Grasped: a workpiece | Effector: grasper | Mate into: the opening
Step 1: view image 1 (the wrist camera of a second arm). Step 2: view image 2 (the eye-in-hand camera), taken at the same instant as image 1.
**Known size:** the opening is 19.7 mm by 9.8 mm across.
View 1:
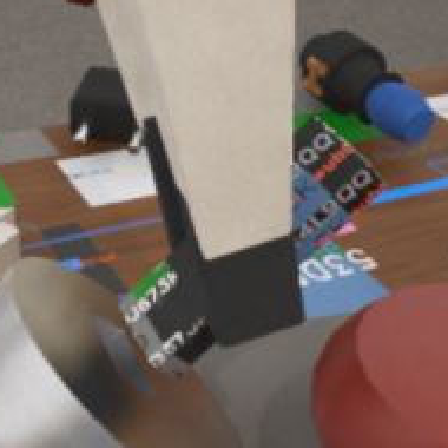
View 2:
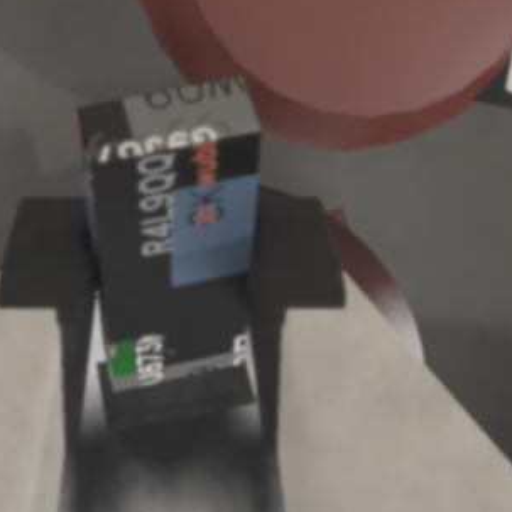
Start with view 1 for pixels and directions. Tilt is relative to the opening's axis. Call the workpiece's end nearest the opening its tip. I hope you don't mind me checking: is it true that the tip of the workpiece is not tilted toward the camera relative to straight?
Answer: No
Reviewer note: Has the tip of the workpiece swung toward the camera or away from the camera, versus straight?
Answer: The tip has swung 2° toward the camera.
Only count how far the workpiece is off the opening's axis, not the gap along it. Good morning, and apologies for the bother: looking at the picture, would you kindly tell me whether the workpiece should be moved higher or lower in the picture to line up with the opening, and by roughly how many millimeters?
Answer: Higher, by 1.5 mm
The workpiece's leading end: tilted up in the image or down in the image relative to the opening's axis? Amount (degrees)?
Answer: up, 1°
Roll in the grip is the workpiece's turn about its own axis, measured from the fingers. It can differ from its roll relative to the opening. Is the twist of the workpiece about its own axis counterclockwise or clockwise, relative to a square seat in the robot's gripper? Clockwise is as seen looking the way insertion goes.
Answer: counterclockwise
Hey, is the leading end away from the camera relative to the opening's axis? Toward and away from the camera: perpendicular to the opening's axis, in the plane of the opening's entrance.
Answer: yes
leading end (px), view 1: (145, 341)
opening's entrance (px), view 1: (122, 353)
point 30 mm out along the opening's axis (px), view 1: (239, 236)
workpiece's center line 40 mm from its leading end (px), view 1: (311, 185)
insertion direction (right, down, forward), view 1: [-0.67, 0.67, 0.32]
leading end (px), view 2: (172, 353)
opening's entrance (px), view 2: (175, 382)
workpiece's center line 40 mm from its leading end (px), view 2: (168, 167)
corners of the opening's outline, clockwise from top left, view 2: (95, 362), (239, 336), (256, 403), (107, 431)
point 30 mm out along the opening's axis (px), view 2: (175, 266)
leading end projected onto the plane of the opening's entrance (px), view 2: (172, 368)
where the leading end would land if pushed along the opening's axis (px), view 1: (129, 357)
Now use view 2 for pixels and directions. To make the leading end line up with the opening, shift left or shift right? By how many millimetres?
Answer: right, 0.4 mm
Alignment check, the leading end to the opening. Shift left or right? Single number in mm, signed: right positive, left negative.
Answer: 0.4
